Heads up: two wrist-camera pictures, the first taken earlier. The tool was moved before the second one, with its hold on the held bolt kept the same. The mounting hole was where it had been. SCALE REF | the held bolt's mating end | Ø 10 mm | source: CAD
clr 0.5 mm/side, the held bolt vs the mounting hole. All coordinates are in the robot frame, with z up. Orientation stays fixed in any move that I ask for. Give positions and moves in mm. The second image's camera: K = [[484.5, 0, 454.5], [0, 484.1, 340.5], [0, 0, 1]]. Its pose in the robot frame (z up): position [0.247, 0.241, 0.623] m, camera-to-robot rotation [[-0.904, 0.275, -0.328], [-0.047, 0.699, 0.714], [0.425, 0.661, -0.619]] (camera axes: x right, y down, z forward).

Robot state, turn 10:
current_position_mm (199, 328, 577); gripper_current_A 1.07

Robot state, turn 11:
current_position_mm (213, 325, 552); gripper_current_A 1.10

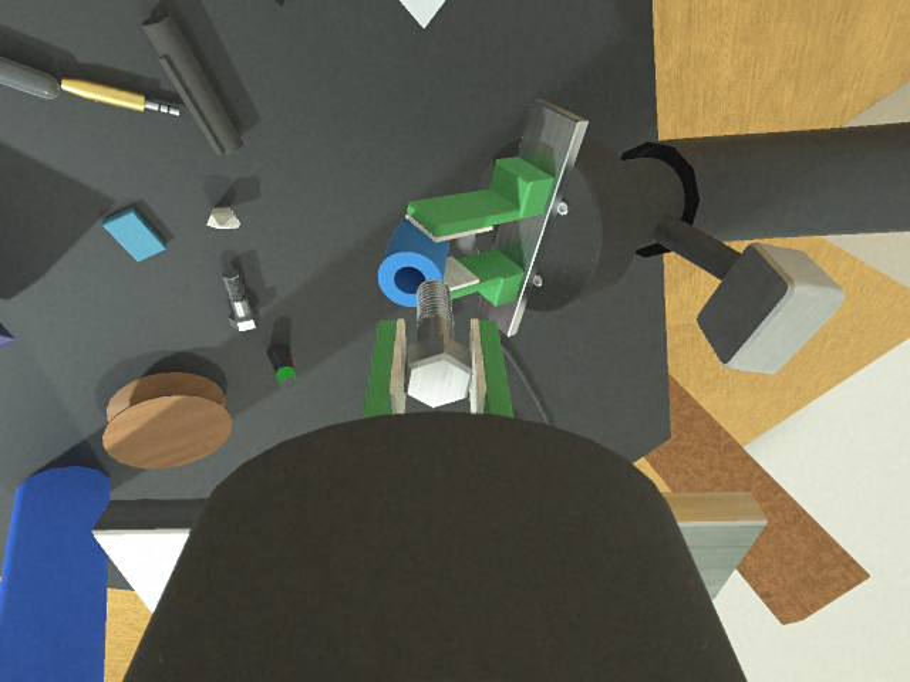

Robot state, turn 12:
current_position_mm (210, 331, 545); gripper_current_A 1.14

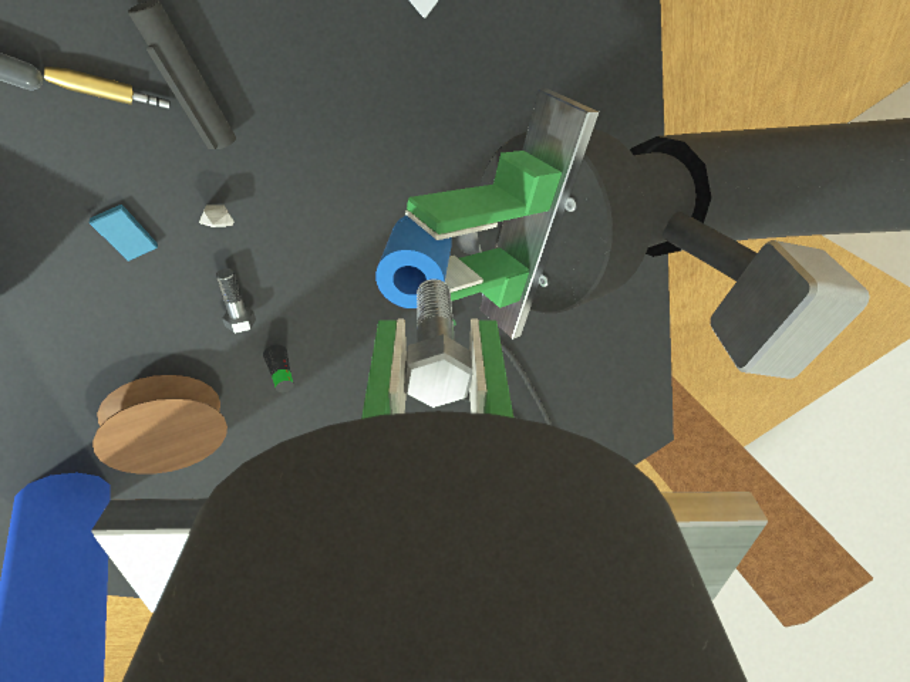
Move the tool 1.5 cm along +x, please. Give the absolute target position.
(225, 331, 545)
